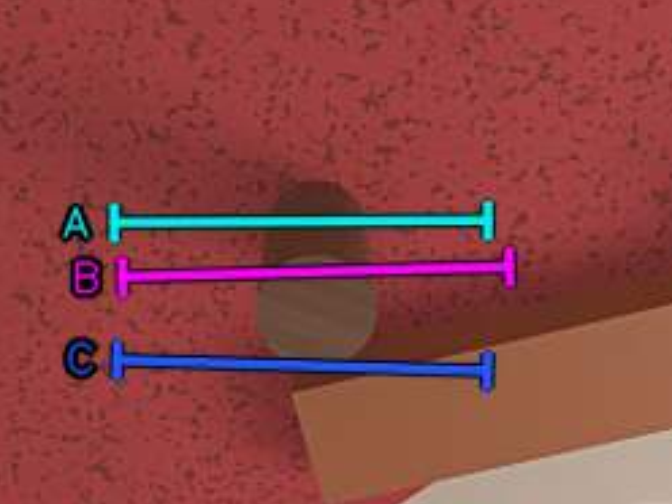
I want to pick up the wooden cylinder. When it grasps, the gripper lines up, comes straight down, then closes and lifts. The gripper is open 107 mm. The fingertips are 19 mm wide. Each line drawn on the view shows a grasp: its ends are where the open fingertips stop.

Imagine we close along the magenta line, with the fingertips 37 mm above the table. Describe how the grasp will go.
It's held firmly, and lifts cleanly.
